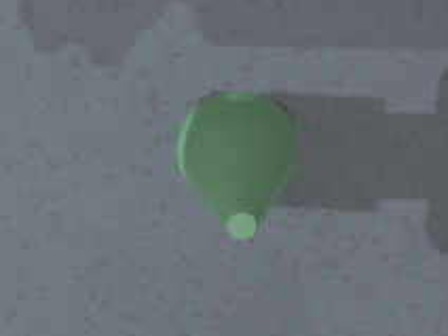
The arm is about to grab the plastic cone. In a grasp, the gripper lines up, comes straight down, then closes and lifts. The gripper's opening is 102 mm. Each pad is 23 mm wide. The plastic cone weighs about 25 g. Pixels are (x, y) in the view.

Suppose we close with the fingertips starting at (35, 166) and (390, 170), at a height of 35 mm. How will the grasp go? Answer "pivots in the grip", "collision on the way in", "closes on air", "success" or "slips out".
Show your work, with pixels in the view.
Way in: clear.
The fingers overlap it by 18 mm from their tips.
Width at the pads: 18 mm
Once gripped, the pads press on it about 15° from head-on.
Weight: about 25 g
Center of mass: (238, 169), 3 mm horizontally from the middle of where it's gripped
The pads can hold that.
Answer: success
